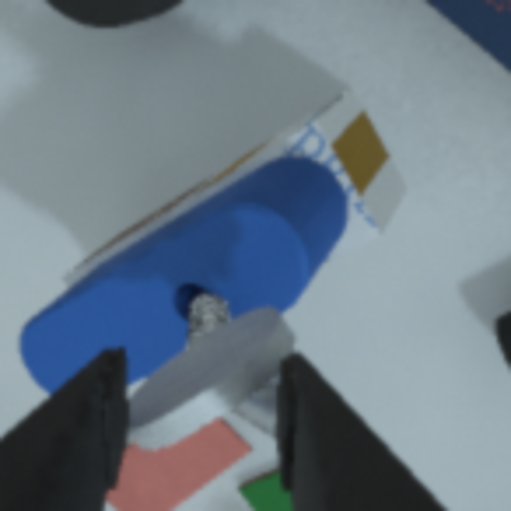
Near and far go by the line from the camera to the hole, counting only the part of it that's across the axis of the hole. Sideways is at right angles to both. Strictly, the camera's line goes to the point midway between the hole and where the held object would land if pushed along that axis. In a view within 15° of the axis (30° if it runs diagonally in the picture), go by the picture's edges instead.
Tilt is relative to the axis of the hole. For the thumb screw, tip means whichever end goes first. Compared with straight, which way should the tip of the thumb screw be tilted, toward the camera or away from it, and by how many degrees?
Toward the camera, 18.2°
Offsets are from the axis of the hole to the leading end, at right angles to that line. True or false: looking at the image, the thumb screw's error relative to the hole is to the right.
True
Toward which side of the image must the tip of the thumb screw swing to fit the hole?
Right
